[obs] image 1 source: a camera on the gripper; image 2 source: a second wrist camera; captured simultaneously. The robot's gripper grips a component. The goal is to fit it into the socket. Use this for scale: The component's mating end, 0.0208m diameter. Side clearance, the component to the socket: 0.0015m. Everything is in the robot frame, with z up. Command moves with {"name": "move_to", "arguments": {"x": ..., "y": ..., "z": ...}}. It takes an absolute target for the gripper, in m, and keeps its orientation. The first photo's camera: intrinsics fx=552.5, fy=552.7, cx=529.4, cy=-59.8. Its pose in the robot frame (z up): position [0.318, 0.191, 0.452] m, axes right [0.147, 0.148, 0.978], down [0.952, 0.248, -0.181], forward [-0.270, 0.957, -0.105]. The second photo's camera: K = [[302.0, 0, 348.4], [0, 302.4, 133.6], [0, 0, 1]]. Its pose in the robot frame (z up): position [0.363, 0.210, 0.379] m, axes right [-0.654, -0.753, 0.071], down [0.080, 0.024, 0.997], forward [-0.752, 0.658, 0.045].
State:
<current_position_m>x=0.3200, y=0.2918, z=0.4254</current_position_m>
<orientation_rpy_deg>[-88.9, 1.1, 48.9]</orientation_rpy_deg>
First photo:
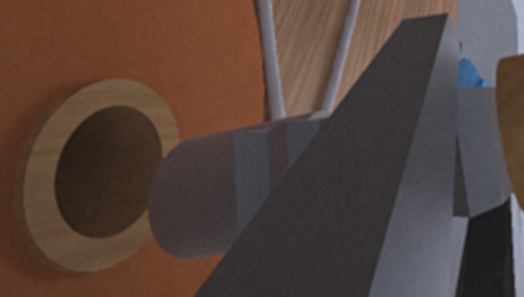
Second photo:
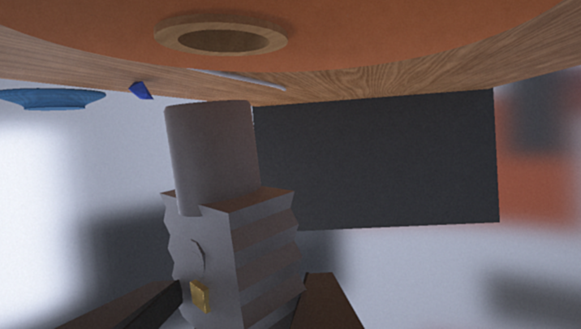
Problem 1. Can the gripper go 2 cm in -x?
{"name": "move_to", "arguments": {"x": 0.3000, "y": 0.2918, "z": 0.4254}}

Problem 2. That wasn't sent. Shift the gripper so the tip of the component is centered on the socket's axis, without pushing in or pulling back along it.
{"name": "move_to", "arguments": {"x": 0.3131, "y": 0.2929, "z": 0.4254}}
